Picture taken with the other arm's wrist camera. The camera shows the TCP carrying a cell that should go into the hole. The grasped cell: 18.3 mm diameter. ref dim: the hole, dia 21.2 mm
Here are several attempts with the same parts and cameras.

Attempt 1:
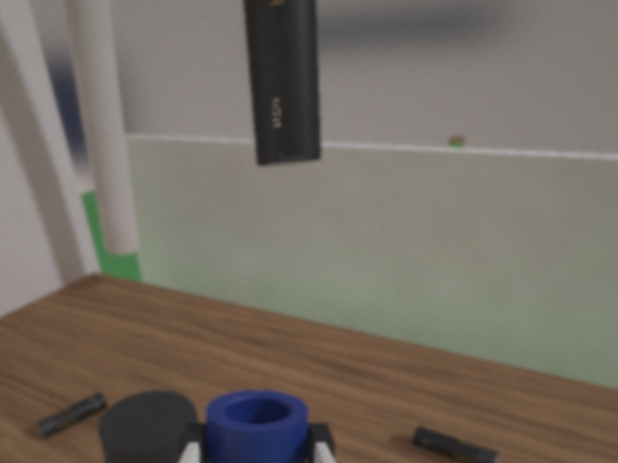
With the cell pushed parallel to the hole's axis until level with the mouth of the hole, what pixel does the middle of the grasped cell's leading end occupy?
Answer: (283, 395)

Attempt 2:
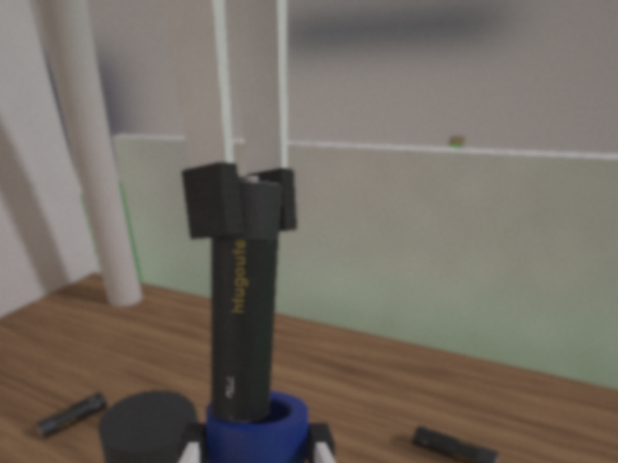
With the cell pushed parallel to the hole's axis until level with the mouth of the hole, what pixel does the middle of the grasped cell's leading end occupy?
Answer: (240, 412)

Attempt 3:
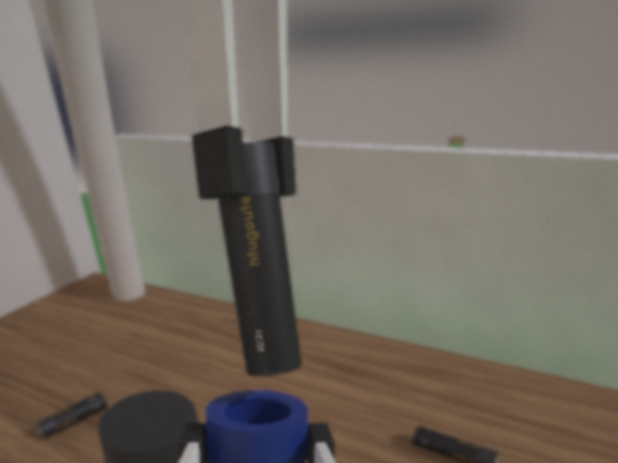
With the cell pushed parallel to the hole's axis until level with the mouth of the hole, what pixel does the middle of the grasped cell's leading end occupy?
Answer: (273, 399)

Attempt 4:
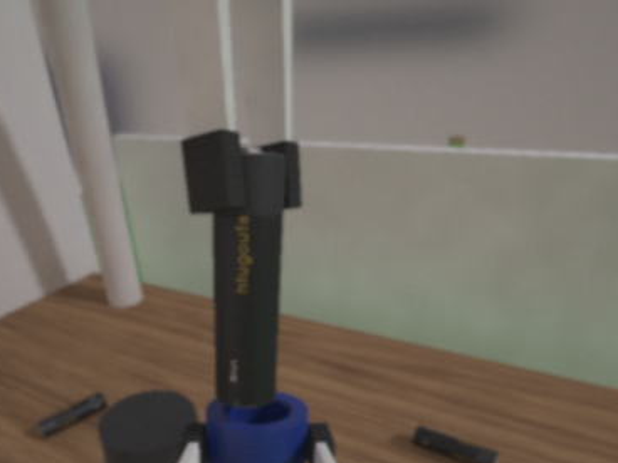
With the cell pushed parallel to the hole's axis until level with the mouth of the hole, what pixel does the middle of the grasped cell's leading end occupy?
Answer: (245, 415)

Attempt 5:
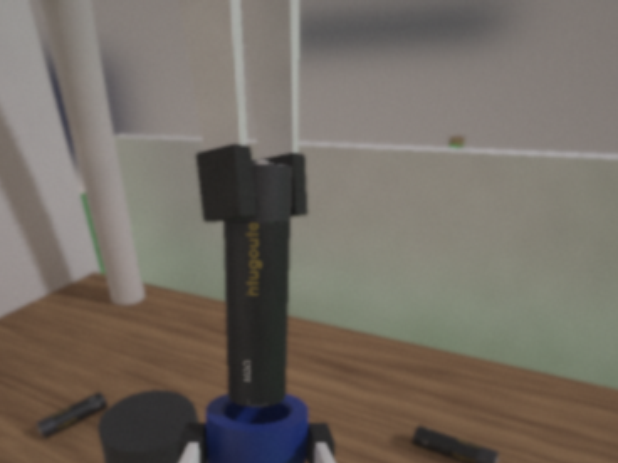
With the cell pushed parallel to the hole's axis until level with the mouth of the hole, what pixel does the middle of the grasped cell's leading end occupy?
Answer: (256, 408)

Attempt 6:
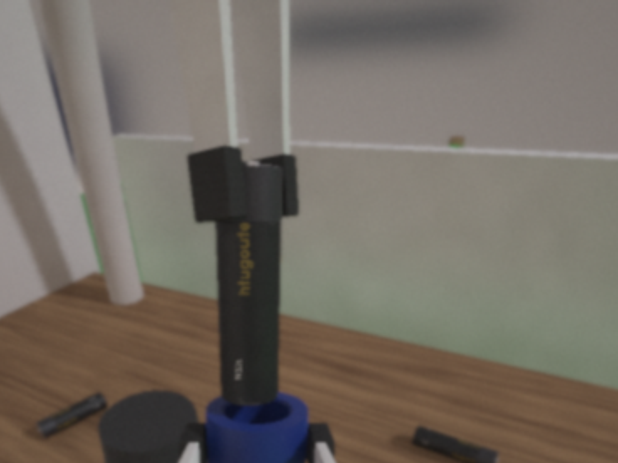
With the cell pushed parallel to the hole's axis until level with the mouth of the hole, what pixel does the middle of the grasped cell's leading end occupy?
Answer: (249, 406)

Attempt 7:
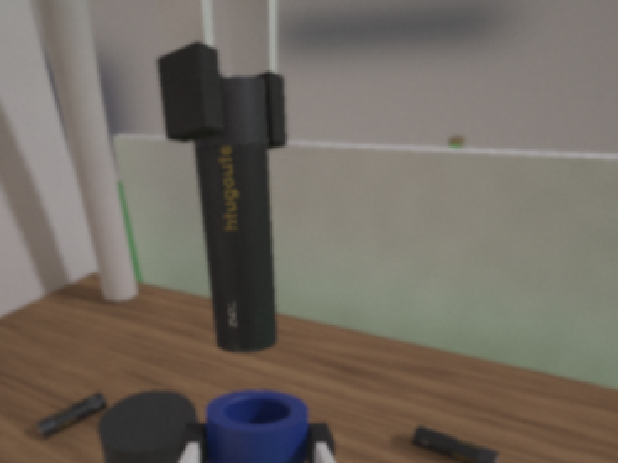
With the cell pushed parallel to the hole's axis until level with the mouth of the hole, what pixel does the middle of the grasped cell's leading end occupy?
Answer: (247, 409)

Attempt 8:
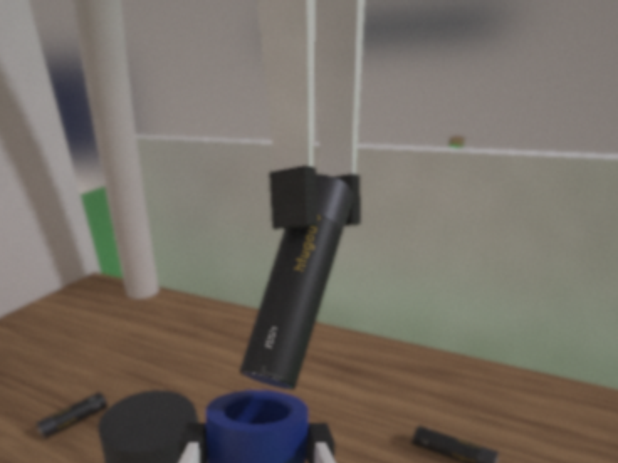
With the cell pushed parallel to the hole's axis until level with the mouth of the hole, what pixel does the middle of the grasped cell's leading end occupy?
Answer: (266, 409)
